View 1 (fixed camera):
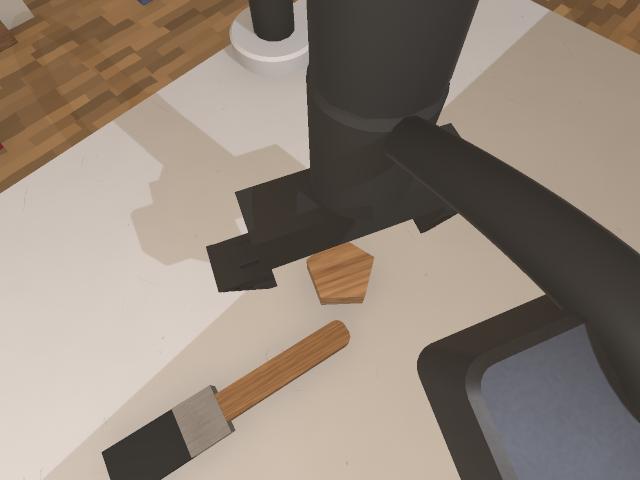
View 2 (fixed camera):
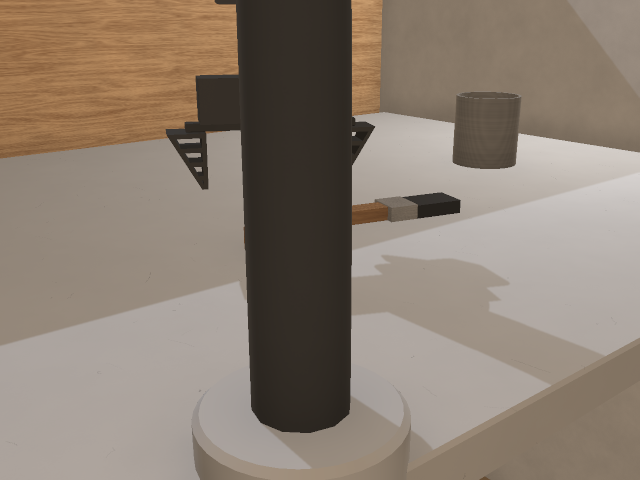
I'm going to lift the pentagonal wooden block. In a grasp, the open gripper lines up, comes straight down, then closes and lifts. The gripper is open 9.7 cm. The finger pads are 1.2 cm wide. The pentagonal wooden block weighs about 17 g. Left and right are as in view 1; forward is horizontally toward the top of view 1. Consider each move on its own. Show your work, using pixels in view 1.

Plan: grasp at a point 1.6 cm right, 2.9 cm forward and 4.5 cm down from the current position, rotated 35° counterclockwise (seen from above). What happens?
Open fingertips: [329, 288] and [393, 193]
Their height above the table: 0.6 cm
Way in: a finger hits the pentagonal wooden block at [337, 288].
Answer: A finger hits the pentagonal wooden block on the way in.

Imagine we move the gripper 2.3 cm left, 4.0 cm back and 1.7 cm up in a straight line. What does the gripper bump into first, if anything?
Path of the gripper's tip: [347, 250] to [310, 306]
Height above the table: 5.0 cm to 6.7 cm
Nothing is in the way.
Answer: Nothing

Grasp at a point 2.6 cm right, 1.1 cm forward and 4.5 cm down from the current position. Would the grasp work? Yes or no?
Open fingertips: [317, 282] and [434, 238]
Their height above the table: 0.5 cm
Way in: a finger hits the pentagonal wooden block at [320, 284].
Answer: No
